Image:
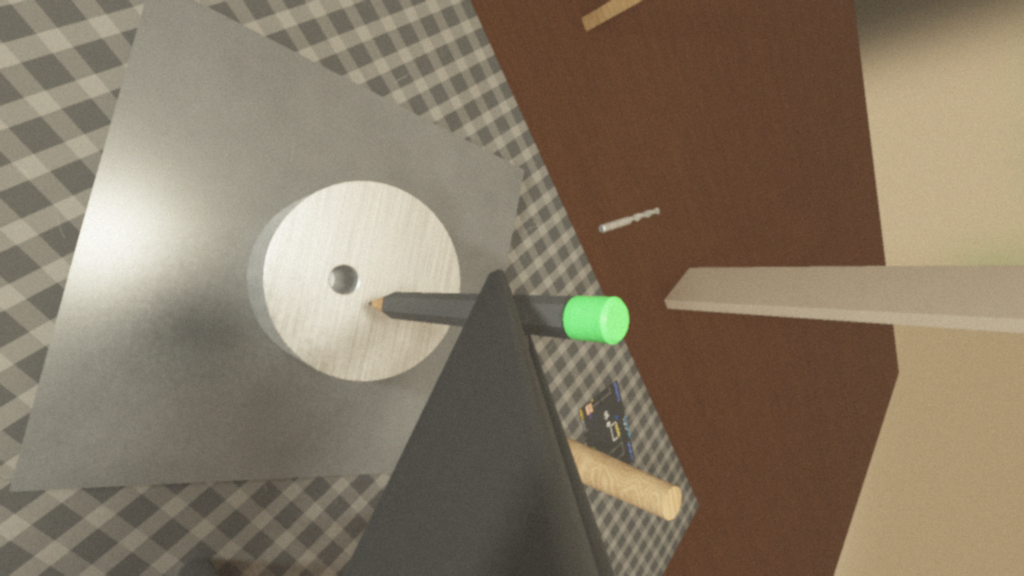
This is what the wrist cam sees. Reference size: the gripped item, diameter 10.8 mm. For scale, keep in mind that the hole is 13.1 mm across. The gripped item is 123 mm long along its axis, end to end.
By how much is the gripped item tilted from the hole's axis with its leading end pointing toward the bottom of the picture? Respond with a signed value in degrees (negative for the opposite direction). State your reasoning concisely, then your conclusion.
Leading end at (369, 303)
50 mm back along its center line: (435, 308)
If it were straight, that would be at (425, 311)
The difference has a component of 4.0 px toward the top of the picture
At about 2.92 px/mm, that's 4.0 / 2.92 = 1.4 mm
Its tail end leans asin(1.4 / 50) = 2° that way, so its leading end points toward the bottom of the picture
=> +2

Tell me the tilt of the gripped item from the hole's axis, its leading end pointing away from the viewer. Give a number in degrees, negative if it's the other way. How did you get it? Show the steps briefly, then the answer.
Leading end at (369, 303)
50 mm back along its center line: (435, 308)
If it were straight, that would be at (425, 311)
The difference has a component of 9.7 px away from the viewer
At about 2.6 px/mm, that's 9.7 / 2.6 = 3.7 mm
Its tail end leans asin(3.7 / 50) = 4° that way, so its leading end points toward the viewer
=> -4

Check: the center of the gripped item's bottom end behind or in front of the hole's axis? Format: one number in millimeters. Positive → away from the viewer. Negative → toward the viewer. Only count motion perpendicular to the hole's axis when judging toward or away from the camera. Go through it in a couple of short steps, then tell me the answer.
Leading end at (369, 303), hole at (344, 279)
Gap along the axis ≈ 17.6 mm
Pushed straight in, it lands at (354, 301)
Its miss has a component of 12.4 px away from the viewer
Scale that way ≈ 2.22 px/mm
Offset = 12.4 / 2.22 = 5.6 mm
=> +5.6
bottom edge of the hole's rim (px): (343, 294)
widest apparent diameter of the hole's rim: 30 px
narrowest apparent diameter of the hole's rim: 29 px
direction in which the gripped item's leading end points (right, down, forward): [-0.69, -0.03, 0.73]
